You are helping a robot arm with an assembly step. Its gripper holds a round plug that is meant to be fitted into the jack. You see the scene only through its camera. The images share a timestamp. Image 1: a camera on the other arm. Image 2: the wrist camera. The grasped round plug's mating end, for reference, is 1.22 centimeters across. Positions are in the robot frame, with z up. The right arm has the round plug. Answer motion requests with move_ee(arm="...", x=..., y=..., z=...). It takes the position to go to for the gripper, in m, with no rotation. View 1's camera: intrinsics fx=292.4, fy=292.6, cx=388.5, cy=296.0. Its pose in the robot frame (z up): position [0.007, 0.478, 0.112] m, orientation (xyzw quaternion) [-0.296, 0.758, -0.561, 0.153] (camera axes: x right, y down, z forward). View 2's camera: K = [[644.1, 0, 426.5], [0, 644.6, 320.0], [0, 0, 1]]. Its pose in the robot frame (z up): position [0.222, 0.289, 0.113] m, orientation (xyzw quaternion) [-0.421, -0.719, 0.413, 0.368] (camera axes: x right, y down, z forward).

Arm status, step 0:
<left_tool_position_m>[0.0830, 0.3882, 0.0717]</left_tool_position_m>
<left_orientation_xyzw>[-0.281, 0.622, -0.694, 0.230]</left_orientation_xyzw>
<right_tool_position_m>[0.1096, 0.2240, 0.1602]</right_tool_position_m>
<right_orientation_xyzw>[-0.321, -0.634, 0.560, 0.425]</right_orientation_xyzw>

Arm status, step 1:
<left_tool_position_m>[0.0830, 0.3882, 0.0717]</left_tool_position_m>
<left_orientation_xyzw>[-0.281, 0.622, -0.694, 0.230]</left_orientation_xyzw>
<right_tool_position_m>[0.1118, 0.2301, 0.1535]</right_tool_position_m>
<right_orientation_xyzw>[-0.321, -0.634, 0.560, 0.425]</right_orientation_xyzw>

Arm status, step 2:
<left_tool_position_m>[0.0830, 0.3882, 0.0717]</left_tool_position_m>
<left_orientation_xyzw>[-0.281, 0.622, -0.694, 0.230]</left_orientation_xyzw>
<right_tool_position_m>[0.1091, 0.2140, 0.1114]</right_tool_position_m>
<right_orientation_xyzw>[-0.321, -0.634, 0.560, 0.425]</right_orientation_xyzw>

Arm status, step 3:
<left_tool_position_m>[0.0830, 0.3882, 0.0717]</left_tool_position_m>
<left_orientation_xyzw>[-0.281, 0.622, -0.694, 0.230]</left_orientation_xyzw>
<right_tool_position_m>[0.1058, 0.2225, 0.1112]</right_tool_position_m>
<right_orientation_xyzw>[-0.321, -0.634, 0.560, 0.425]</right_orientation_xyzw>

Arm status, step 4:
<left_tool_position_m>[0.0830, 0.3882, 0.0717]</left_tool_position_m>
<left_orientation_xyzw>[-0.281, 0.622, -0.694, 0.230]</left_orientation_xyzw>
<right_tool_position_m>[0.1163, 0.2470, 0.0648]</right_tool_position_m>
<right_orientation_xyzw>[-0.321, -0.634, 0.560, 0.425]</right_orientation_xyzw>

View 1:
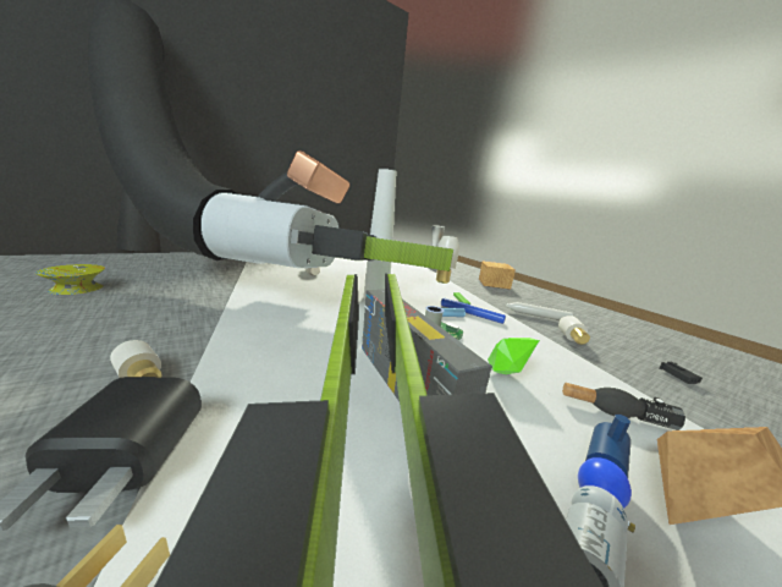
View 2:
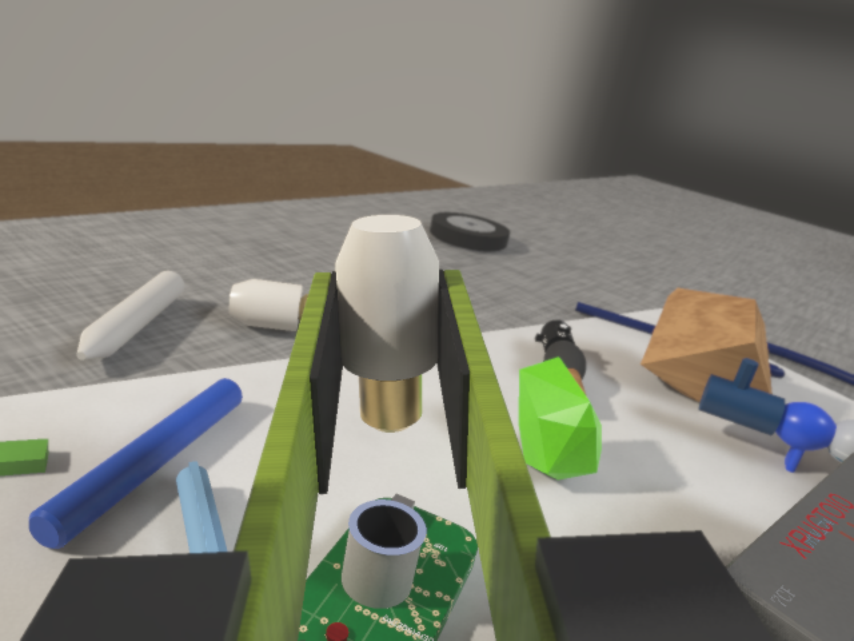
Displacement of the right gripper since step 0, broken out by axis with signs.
[0.0067, 0.0230, -0.0954]
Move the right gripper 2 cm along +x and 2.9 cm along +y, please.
move_ee(arm="right", x=0.1363, y=0.2760, z=0.0648)
